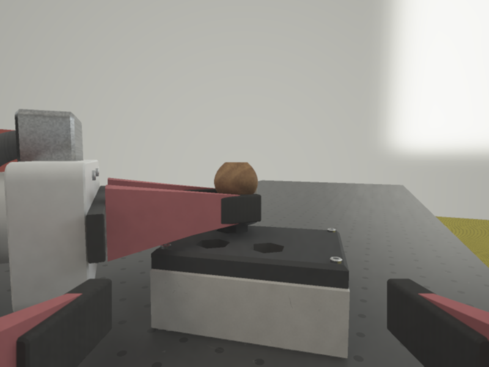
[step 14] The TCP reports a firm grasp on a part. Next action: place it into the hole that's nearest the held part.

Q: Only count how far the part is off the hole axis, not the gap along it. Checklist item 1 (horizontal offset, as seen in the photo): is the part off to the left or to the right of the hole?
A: Right
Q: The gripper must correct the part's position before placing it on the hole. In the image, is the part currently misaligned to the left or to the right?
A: To the right
